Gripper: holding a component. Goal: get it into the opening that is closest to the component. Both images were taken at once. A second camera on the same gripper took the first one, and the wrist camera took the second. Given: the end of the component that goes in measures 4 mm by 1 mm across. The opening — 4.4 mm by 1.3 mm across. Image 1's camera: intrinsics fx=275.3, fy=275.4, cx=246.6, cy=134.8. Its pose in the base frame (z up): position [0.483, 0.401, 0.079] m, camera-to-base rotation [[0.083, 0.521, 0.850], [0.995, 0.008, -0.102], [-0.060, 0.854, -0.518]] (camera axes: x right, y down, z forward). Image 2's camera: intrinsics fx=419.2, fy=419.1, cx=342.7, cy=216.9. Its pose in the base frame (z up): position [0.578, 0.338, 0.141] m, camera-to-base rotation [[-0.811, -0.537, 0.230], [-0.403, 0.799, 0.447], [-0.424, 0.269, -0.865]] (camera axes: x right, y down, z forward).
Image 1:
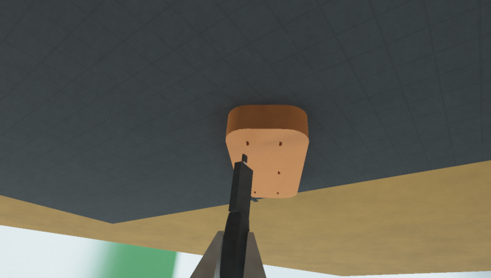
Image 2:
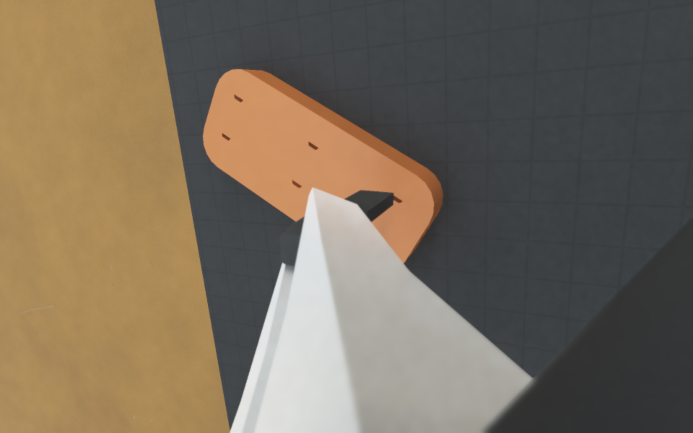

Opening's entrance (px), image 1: (247, 143)
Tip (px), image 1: (245, 155)
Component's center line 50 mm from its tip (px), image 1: (233, 267)
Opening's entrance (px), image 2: (396, 199)
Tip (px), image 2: (382, 193)
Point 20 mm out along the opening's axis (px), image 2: (374, 215)
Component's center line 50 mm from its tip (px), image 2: (310, 240)
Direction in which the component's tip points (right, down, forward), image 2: [0.39, -0.26, 0.88]
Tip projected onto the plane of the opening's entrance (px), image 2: (387, 190)
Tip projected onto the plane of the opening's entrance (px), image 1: (245, 147)
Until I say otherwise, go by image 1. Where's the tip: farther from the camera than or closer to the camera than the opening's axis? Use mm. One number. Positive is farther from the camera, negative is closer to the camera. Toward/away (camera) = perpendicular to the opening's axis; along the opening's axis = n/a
4
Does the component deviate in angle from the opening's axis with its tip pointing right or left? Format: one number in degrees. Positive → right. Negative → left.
2
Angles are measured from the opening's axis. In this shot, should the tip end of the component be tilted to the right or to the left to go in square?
It should be tilted to the left.
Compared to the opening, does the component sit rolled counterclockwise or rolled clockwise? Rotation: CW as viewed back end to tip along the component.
Counterclockwise
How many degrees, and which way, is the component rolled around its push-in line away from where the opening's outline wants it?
28° counterclockwise.
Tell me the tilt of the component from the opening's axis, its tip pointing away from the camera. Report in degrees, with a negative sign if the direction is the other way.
1
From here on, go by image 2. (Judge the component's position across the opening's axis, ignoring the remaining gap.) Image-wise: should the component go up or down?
Down
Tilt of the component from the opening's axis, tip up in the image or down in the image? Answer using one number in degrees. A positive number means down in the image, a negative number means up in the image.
1
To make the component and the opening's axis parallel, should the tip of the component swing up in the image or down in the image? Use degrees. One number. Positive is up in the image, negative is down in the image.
1
